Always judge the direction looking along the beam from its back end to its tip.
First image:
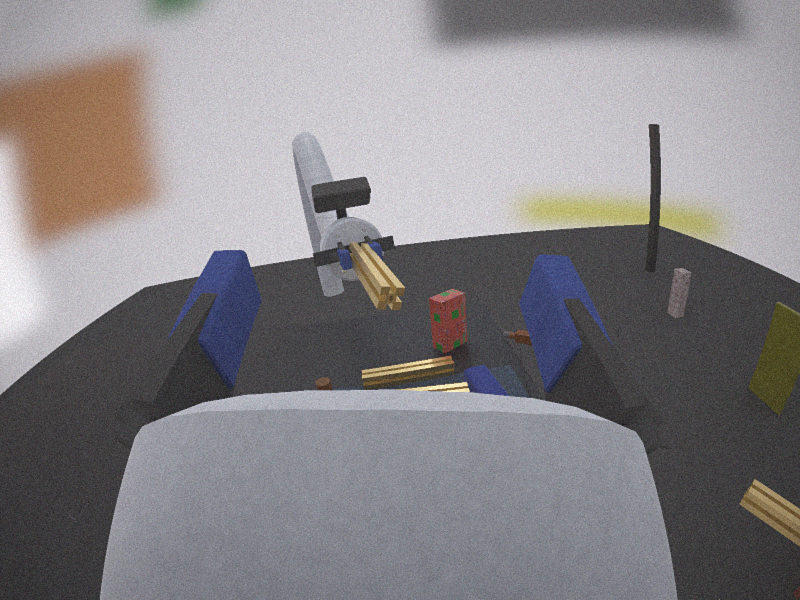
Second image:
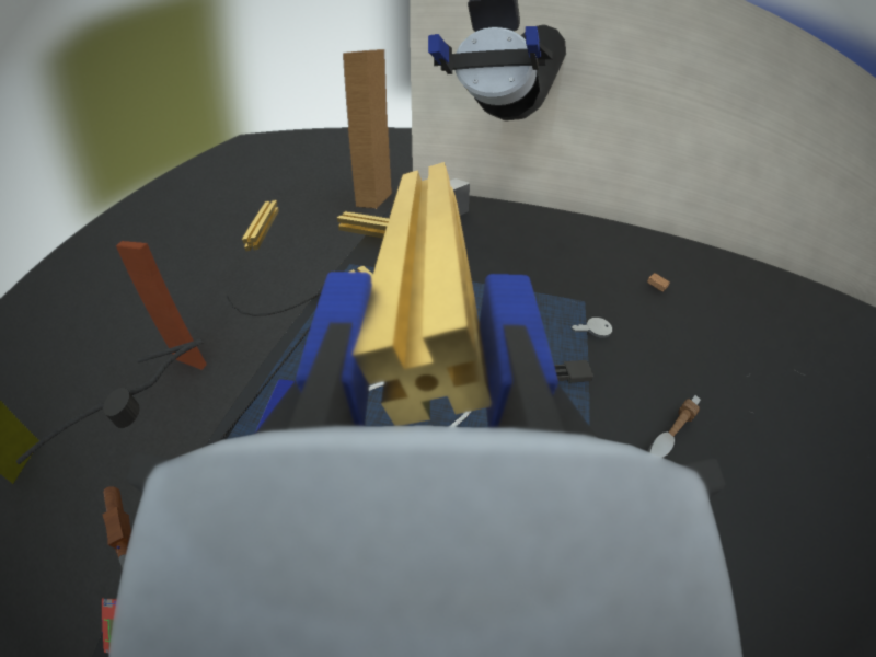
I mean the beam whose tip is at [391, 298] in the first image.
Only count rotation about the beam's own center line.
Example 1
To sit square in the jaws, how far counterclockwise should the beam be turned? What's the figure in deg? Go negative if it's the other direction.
-19
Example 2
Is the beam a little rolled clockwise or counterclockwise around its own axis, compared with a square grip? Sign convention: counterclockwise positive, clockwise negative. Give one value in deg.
19
